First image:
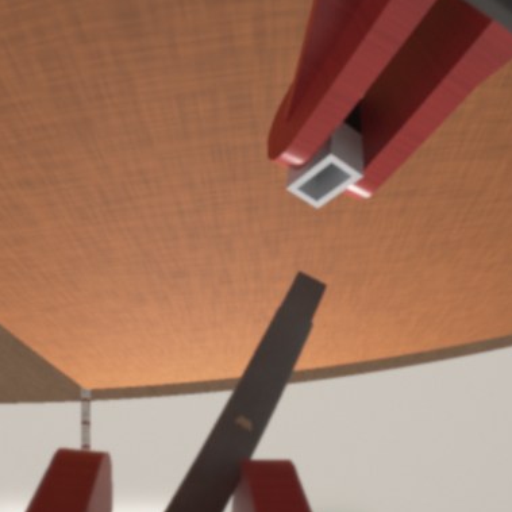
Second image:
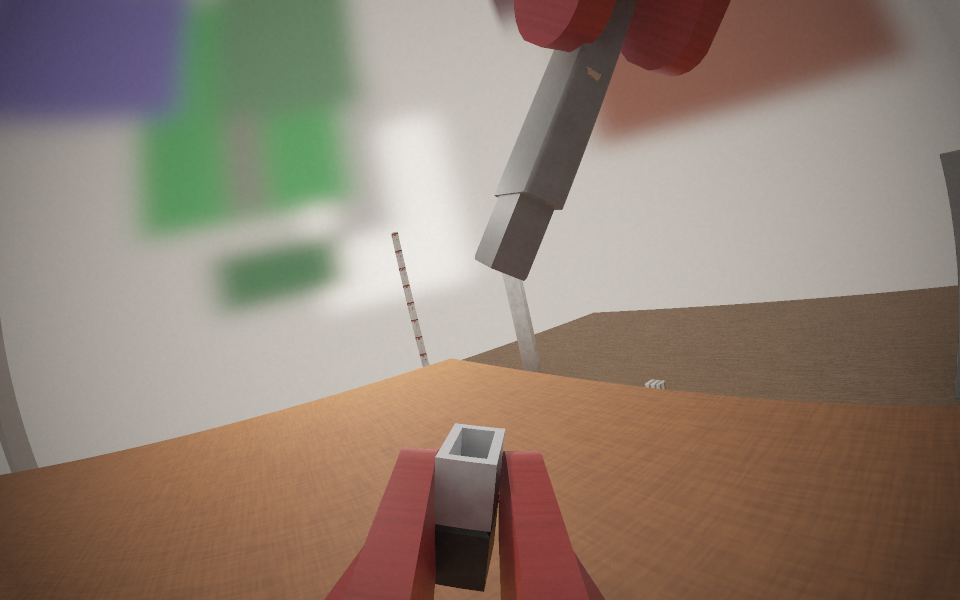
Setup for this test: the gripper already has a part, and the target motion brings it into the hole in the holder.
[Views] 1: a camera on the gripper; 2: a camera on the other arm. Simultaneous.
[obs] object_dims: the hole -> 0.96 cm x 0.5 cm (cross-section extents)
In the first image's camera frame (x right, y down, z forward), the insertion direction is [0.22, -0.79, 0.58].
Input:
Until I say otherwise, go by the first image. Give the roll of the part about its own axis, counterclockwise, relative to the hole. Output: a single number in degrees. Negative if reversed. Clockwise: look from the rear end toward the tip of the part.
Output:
23
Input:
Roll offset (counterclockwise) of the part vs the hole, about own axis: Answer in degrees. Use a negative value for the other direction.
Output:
23
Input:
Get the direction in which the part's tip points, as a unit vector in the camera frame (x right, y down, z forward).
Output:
[0.47, -0.60, 0.65]
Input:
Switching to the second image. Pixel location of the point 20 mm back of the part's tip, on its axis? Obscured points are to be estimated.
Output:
(551,133)
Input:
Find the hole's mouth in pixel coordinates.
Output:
(473,442)
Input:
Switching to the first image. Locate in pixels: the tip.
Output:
(303,295)
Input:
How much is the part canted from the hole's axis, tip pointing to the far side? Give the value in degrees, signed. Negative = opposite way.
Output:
13
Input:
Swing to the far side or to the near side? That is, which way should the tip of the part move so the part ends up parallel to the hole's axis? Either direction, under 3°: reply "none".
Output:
near side
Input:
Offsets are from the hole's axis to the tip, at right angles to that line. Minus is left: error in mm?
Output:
-1.9 mm
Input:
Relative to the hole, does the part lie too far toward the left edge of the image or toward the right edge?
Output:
It lies too far toward the left edge.
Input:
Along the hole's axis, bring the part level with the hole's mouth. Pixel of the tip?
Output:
(313,181)
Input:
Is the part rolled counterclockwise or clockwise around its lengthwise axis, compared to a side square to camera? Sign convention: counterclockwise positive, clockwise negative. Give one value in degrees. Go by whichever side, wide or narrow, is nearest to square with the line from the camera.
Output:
-3
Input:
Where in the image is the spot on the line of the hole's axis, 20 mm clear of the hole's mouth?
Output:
(317,275)
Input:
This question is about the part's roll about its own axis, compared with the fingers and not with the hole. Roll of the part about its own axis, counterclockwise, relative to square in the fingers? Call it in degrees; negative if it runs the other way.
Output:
-9
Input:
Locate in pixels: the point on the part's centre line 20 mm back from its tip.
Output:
(253,397)
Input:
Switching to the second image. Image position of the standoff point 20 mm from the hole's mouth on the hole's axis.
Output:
(482,299)
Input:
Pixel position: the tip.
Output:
(497,269)
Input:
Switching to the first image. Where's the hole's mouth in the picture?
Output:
(324,182)
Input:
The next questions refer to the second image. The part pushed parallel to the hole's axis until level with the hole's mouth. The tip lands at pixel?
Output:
(485,440)
